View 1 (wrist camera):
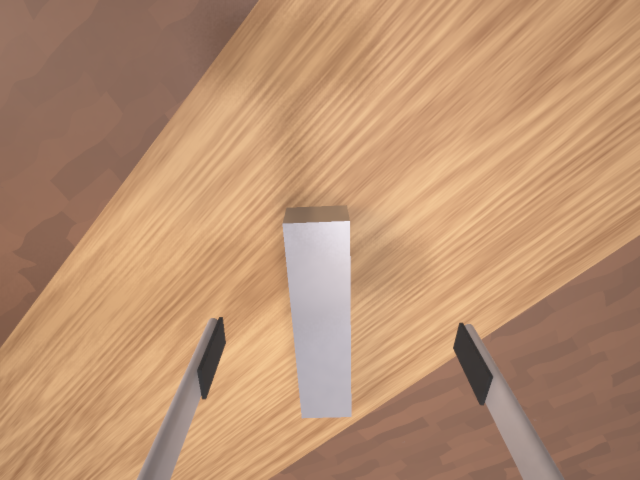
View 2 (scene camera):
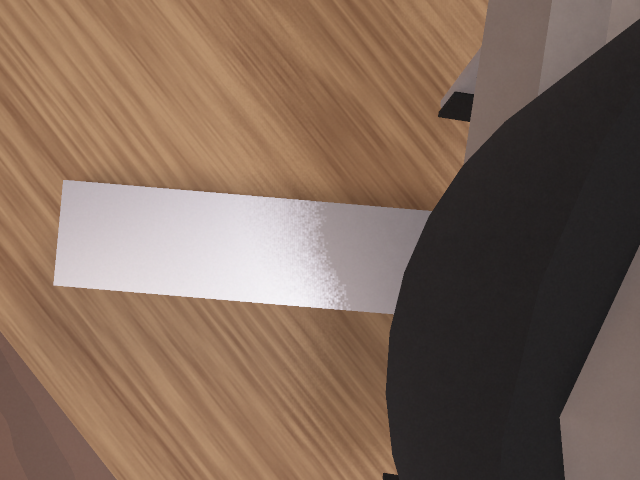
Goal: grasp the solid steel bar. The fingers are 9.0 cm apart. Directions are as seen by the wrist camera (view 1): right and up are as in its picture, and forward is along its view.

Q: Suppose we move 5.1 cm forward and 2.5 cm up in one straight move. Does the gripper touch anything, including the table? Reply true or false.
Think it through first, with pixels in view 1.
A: Path of the gripper's tip: (340, 332) to (335, 261)
Height above the table: 6.8 cm to 1.1 cm
Nothing is in the way.
Answer: false
